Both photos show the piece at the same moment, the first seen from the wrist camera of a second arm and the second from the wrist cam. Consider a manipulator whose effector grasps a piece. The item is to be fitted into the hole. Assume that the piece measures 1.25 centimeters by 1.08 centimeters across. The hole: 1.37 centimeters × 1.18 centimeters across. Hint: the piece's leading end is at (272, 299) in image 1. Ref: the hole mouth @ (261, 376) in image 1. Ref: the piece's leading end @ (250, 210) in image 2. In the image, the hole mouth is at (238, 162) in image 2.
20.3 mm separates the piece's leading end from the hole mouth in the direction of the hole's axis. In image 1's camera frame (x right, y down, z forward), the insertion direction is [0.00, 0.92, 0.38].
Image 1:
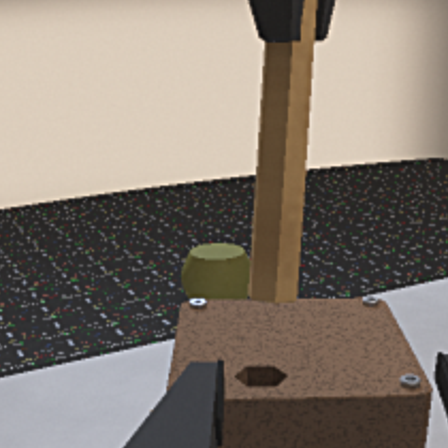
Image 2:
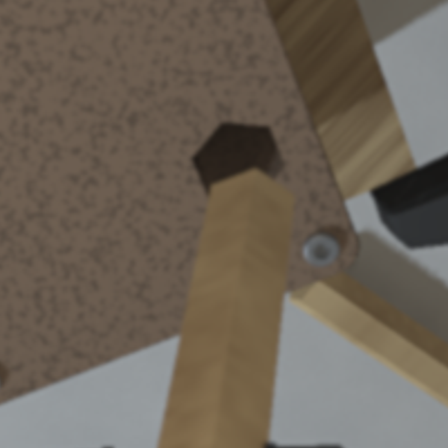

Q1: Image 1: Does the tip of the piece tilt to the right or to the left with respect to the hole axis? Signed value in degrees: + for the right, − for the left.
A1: -4

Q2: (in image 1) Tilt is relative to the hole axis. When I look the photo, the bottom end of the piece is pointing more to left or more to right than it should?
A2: left

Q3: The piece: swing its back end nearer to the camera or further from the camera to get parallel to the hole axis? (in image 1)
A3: nearer

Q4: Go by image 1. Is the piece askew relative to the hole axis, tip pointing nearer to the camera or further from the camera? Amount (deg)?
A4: nearer, 11°
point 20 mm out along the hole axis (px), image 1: (261, 300)
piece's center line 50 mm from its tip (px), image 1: (286, 87)
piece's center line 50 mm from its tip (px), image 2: (217, 419)
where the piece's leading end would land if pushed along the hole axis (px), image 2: (231, 147)
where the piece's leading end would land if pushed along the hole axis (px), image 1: (271, 375)

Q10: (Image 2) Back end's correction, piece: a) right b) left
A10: a

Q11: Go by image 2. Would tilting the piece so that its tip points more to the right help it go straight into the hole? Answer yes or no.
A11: no
